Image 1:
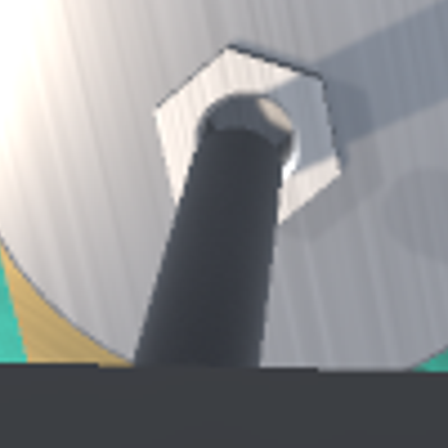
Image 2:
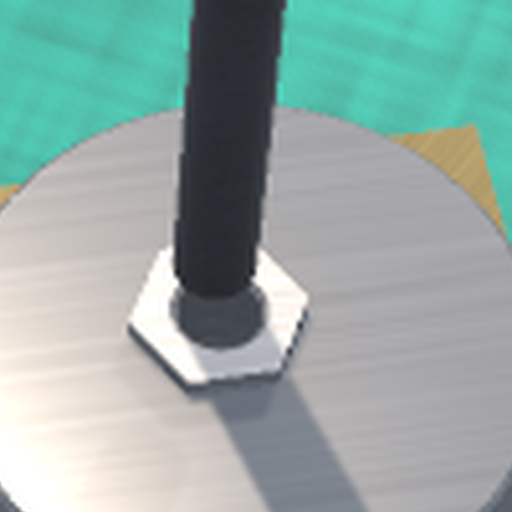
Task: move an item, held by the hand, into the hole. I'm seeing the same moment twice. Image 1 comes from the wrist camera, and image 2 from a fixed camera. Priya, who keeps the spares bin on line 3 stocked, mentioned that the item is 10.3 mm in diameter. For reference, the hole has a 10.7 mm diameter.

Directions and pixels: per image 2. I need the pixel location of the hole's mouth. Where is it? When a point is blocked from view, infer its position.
[219, 309]
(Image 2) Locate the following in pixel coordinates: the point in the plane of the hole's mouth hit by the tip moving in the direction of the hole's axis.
[212, 303]
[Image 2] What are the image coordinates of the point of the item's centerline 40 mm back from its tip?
[233, 67]
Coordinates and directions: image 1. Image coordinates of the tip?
[236, 172]
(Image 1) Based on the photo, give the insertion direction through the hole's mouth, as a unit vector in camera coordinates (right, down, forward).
[0.04, -0.29, 0.96]
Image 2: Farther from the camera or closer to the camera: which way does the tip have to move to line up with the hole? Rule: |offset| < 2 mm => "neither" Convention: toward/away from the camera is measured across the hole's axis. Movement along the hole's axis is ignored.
neither
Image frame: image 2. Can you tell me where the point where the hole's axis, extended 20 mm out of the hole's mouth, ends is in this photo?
[226, 217]
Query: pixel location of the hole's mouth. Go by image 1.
[247, 142]
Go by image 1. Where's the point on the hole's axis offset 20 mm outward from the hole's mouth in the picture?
[237, 194]
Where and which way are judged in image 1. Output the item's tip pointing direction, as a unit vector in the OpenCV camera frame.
[0.04, -0.28, 0.96]
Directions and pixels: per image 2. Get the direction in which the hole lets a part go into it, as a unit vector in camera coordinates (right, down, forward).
[-0.06, 0.60, 0.80]
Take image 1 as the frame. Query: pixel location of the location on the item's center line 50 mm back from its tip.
[203, 332]
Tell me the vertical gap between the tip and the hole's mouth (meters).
0.0088 m
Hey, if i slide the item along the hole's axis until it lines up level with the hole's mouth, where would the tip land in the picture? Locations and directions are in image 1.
[240, 150]
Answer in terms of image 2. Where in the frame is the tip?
[214, 264]
